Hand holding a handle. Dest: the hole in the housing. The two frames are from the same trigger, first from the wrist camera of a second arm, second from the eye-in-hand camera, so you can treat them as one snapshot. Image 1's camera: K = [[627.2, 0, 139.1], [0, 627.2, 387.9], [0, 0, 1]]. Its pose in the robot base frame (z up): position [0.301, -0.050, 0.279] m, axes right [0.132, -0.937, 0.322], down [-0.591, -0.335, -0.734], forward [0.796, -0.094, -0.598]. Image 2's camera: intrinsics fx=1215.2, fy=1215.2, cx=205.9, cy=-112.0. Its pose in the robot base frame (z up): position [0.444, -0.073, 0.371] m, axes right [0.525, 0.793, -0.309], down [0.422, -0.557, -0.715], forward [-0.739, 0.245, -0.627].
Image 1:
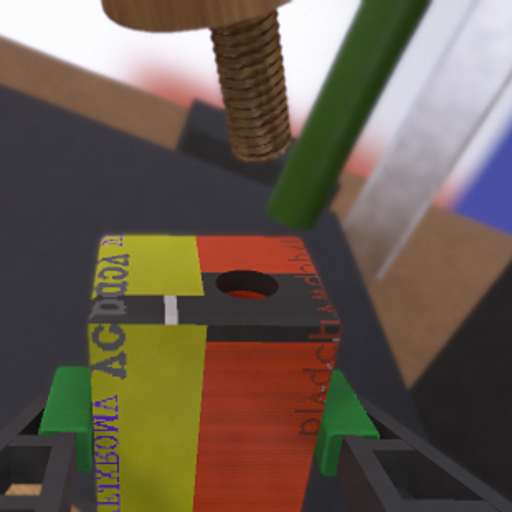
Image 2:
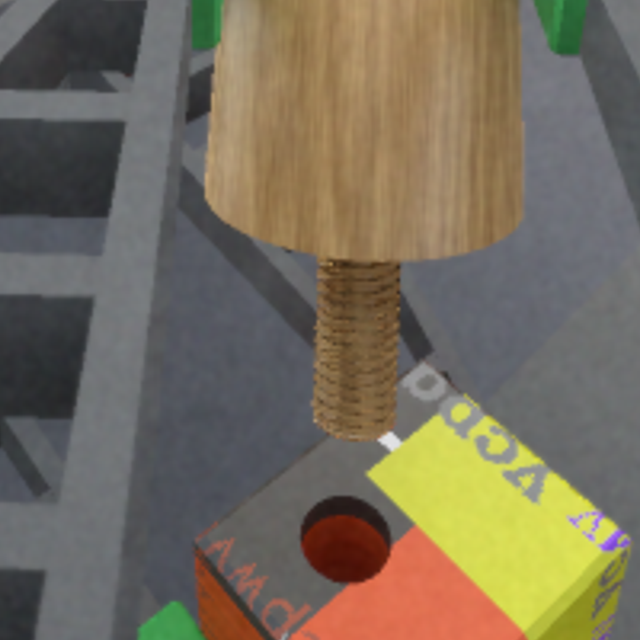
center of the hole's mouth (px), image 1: (246,283)
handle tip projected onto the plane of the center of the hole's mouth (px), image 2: (349,541)
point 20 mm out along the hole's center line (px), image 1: (263,145)
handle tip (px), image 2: (354,419)
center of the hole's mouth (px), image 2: (345,538)
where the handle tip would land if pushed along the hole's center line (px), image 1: (246,282)
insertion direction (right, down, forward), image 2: [0.04, 0.86, 0.52]
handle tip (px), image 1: (262,144)
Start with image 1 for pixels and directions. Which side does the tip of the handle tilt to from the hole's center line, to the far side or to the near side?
far side
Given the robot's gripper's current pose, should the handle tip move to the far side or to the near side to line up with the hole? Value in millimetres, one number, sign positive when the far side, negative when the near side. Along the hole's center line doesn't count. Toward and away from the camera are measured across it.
0
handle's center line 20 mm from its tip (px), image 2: (360,217)
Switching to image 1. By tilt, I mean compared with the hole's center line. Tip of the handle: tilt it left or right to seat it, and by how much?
Left by 13°
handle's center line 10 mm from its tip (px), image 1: (250,71)
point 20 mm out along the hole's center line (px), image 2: (350,416)
